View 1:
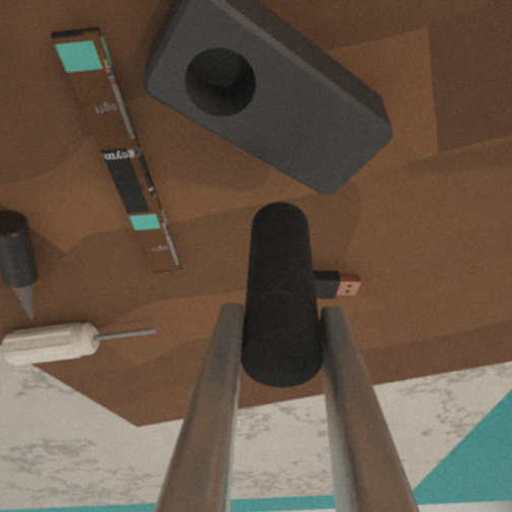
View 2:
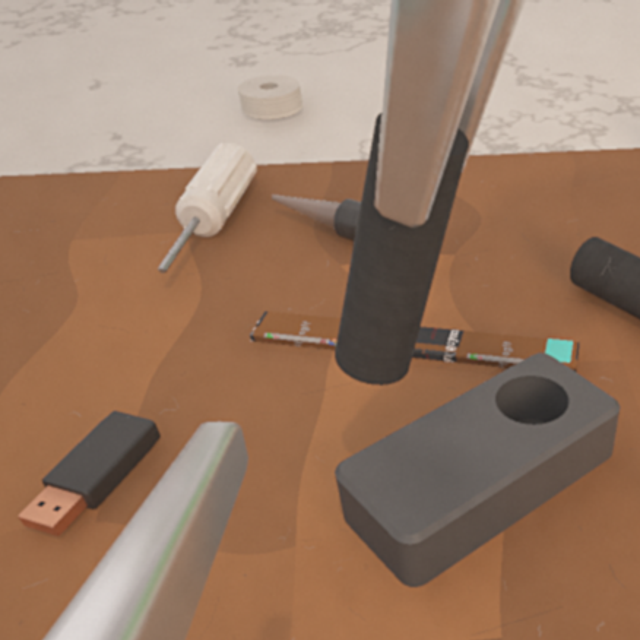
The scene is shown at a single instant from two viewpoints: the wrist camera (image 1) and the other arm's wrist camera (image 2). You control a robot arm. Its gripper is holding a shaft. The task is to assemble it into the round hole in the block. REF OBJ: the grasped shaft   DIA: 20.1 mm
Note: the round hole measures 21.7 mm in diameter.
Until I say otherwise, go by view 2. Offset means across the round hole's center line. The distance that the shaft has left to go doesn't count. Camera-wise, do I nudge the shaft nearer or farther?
farther
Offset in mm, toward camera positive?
6 mm
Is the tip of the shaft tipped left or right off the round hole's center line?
left
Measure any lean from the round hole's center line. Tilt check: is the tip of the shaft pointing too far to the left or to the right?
left
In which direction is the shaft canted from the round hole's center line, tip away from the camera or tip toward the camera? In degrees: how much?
away, 1.1 deg
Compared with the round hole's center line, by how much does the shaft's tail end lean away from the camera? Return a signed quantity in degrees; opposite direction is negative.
-1.1
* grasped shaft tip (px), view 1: (279, 227)
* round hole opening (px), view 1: (220, 84)
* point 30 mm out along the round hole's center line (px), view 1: (219, 144)
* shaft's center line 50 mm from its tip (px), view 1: (281, 323)
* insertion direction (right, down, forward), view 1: [-0.04, -0.82, 0.58]
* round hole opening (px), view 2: (532, 399)
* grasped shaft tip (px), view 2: (372, 359)
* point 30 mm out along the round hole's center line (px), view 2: (536, 315)
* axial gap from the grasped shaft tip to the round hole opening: 21 mm
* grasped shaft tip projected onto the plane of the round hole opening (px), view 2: (380, 417)
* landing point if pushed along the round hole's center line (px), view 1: (276, 187)
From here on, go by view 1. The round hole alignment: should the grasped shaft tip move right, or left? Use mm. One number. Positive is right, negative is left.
-17
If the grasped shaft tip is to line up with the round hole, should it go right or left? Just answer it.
left
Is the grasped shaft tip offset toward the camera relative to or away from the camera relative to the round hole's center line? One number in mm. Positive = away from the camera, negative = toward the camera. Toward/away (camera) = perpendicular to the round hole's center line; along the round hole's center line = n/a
41
